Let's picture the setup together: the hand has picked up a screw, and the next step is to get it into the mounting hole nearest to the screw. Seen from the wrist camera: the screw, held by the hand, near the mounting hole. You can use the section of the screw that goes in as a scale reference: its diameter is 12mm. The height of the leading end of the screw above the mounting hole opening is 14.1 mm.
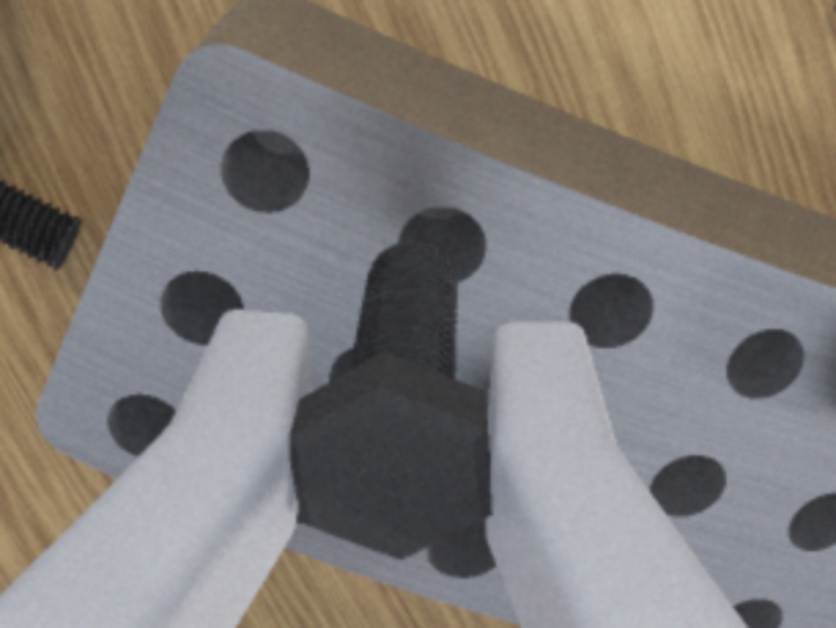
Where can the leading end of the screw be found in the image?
(412, 278)

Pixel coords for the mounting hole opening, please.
(442, 247)

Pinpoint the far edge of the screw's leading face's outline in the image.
(412, 316)

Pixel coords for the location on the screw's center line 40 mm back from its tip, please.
(393, 450)

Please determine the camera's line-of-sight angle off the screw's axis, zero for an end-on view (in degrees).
26°

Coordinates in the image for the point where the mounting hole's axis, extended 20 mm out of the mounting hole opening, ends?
(444, 307)

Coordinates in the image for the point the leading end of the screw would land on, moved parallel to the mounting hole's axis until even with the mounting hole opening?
(413, 238)

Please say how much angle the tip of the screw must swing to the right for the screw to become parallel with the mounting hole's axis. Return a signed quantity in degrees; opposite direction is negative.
-2

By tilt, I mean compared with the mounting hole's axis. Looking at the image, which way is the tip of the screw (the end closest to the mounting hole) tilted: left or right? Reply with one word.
right

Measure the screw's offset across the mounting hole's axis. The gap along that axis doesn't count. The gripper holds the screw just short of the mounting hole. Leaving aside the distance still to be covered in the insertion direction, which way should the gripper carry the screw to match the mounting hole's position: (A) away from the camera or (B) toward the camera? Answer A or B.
A

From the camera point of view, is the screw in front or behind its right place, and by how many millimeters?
In front, 1.5 mm

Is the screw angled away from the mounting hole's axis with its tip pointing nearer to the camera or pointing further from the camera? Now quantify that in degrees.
Nearer, 1°
